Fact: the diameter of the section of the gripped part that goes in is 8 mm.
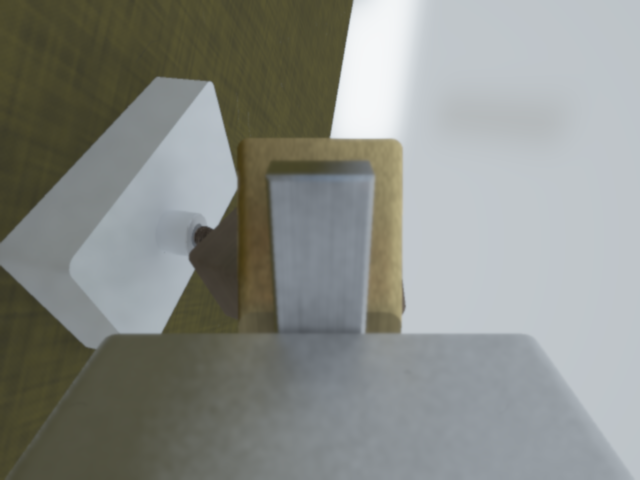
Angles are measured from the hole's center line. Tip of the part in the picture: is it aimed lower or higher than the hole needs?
higher
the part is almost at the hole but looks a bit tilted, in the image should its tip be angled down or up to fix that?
its tip should be angled down.
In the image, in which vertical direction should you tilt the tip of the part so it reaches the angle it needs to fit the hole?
Down
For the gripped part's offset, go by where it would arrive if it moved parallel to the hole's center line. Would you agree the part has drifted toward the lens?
Yes
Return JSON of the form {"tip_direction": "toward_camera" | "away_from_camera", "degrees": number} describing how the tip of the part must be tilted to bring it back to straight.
{"tip_direction": "toward_camera", "degrees": 22}
